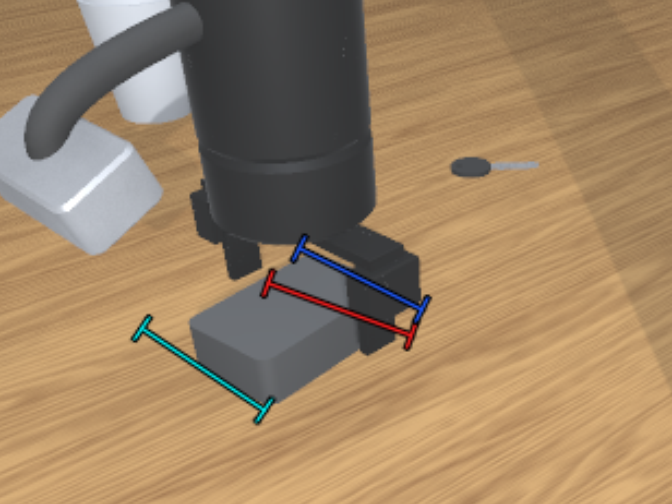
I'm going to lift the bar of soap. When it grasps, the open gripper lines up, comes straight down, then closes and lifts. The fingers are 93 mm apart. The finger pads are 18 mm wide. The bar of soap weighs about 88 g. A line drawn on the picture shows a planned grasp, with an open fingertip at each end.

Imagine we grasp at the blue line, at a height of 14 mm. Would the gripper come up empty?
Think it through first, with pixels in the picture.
Open fingertips: [299, 248] and [421, 309]
Way in: clear.
The fingers overlap it by 11 mm from their tips.
They only catch its edge, so the first finger pushes it aside.
Answer: Yes.
